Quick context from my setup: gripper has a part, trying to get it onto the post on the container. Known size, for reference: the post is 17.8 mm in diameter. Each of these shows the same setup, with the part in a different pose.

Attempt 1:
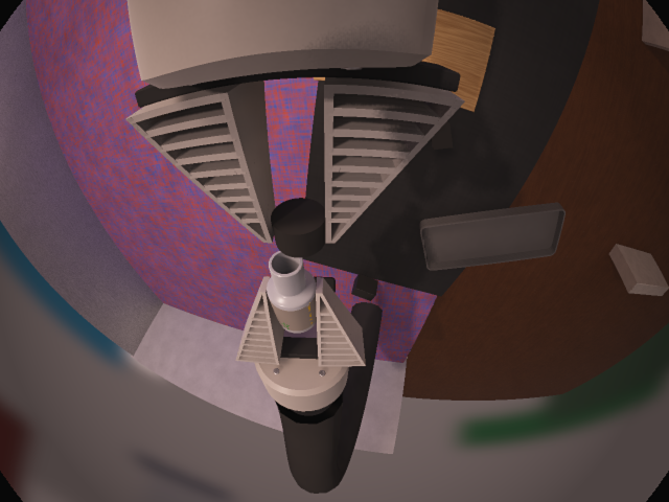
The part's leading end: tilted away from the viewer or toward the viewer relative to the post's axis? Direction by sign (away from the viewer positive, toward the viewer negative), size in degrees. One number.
0
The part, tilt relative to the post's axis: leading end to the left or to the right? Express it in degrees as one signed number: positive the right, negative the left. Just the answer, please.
0
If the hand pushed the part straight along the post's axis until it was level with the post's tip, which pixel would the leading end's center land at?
(303, 261)
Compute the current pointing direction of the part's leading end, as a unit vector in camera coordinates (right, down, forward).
[-0.02, 0.65, 0.76]

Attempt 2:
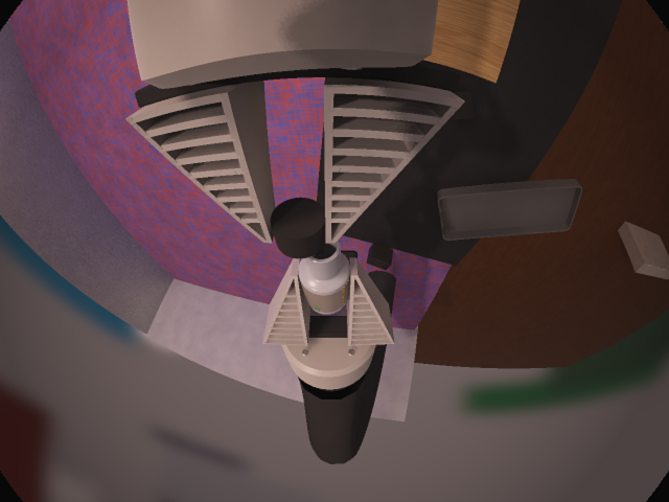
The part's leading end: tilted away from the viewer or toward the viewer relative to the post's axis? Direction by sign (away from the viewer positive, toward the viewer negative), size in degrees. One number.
-2
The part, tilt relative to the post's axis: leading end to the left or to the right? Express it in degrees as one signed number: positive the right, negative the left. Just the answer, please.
-2
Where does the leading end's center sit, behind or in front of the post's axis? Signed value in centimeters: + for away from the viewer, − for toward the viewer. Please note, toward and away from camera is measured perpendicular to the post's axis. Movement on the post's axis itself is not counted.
0.18
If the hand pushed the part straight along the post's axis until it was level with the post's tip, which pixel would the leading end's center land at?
(302, 245)
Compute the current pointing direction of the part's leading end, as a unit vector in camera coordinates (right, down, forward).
[-0.01, 0.56, 0.83]

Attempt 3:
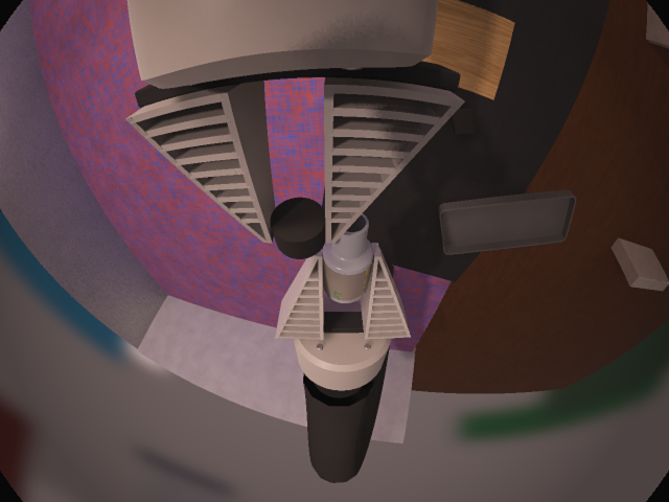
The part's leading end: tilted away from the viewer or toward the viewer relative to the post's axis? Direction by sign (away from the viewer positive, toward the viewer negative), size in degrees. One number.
9
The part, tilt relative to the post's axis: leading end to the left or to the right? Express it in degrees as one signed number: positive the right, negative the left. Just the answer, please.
0
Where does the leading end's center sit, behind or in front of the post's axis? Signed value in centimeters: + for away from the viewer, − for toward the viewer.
-1.20
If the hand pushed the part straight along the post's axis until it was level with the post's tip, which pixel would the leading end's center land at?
(301, 240)
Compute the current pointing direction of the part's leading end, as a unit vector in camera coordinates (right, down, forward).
[-0.02, 0.49, 0.87]
